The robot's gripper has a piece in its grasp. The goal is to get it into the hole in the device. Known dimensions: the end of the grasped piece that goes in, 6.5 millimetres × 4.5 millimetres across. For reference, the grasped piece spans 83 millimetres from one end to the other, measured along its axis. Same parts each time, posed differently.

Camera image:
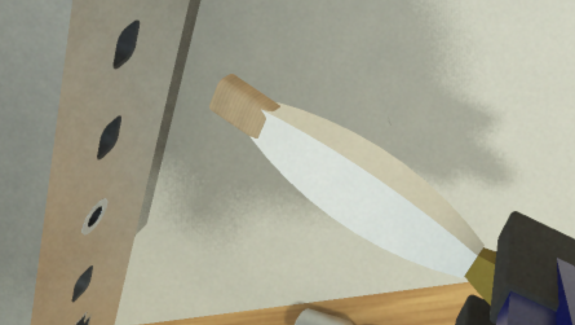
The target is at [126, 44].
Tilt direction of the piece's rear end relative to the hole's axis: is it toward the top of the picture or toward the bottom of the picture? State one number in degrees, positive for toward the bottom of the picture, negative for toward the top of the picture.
4.6

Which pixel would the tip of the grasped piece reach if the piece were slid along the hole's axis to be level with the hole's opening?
[140, 45]

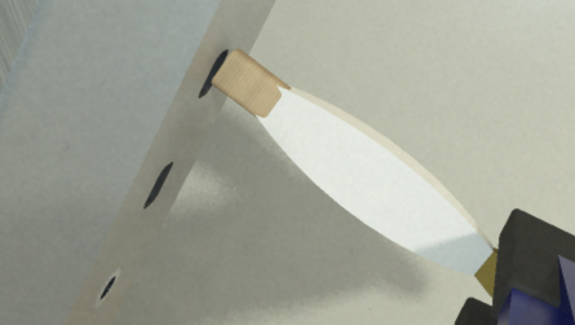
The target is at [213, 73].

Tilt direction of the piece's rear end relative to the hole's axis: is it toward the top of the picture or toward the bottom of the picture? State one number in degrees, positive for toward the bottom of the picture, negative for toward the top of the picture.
7.0

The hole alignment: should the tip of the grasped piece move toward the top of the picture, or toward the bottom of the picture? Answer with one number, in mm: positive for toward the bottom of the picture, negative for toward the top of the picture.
1.9

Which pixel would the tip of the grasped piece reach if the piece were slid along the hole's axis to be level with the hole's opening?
[220, 62]

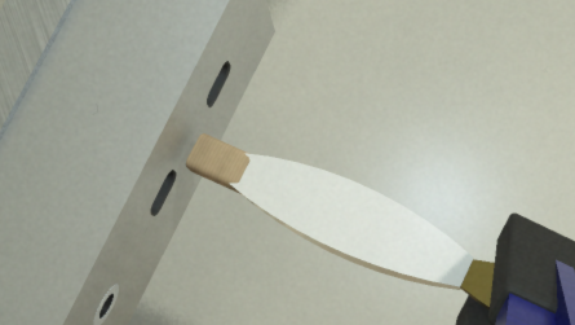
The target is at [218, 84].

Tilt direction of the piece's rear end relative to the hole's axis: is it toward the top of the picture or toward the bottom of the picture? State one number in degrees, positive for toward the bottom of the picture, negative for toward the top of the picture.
-0.7

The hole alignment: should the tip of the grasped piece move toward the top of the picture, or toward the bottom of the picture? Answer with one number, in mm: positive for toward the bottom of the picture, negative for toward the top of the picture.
-11.7

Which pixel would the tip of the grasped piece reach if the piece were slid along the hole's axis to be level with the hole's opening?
[187, 147]

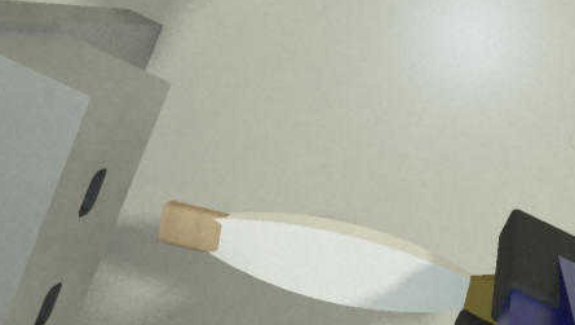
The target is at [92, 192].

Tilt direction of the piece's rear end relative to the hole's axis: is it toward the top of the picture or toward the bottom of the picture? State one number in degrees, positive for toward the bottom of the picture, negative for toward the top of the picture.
-11.2

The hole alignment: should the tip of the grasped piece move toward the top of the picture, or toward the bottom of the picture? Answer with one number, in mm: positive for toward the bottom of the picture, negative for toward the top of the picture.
0.6

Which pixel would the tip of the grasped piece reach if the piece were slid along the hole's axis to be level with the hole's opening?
[97, 190]

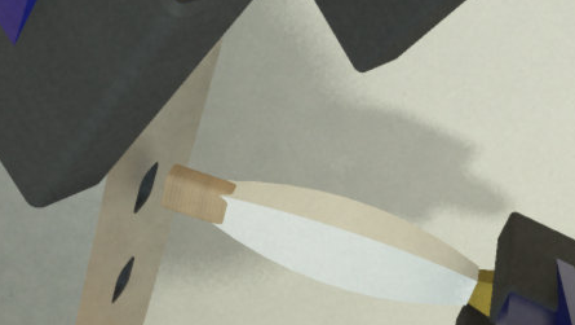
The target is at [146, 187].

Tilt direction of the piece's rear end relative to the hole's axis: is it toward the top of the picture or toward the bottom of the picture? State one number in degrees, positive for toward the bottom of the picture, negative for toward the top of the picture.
-6.5

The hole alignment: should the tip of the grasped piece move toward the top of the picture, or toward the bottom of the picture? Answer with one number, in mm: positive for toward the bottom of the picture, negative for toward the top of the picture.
1.7

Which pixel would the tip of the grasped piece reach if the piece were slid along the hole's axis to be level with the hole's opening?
[152, 177]

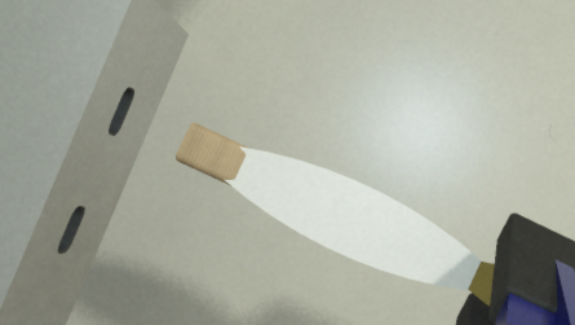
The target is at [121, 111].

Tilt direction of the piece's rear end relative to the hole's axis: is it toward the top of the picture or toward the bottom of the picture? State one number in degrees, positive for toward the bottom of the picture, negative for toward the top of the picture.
2.1

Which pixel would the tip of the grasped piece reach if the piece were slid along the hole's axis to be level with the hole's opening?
[111, 110]

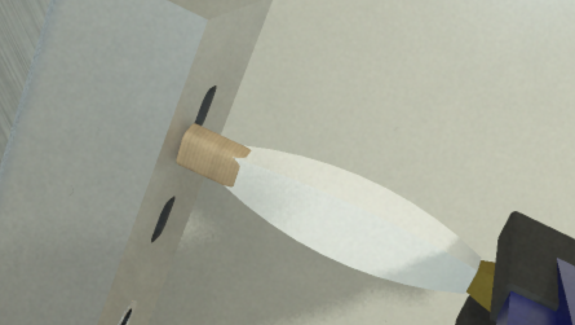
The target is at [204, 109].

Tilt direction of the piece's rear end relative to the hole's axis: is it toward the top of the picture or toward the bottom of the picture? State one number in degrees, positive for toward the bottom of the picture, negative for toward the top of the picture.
-0.1

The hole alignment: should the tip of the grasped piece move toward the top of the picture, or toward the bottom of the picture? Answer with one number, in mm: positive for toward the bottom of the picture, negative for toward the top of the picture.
-6.0

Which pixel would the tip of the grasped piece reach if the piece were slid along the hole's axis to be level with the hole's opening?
[183, 142]
